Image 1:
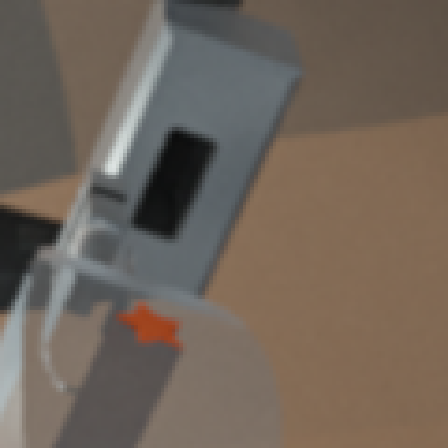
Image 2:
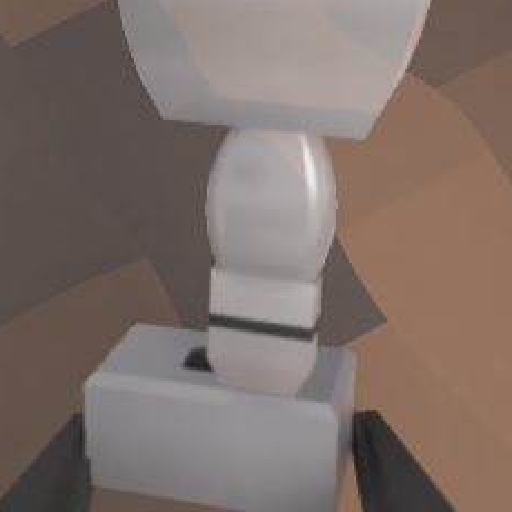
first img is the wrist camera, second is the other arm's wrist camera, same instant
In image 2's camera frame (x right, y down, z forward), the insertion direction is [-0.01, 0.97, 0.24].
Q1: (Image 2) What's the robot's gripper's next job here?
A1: Swing the held fitting's tail end 2° left, pivoting on its tip. Shift the held fitting 2.8 mm left and 9.7 mm away from the camera. Then push it straight in.
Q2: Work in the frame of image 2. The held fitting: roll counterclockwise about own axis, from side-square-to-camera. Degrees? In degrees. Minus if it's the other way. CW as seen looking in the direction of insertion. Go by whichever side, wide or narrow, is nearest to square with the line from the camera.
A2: -12
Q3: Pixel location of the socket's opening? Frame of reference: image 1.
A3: (173, 184)
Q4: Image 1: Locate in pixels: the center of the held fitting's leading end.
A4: (90, 204)
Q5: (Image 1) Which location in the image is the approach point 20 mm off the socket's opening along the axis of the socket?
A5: (179, 263)
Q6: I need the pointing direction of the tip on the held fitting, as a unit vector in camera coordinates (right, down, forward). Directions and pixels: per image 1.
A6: [-0.01, -0.38, 0.92]
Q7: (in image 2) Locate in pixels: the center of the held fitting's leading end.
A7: (259, 384)
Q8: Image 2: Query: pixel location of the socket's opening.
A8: (238, 363)
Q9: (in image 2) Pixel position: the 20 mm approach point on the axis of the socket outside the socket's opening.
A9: (240, 220)
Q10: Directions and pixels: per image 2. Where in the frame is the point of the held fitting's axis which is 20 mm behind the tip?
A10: (269, 227)
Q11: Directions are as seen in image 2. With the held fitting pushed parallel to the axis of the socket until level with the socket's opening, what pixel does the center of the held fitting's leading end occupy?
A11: (259, 402)
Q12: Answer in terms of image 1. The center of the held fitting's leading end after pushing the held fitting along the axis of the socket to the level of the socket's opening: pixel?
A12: (90, 195)
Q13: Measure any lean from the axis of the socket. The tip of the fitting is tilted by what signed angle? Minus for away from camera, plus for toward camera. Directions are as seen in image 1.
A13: +2°
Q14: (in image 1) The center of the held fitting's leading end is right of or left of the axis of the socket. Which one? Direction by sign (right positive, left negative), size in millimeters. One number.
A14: -10.0
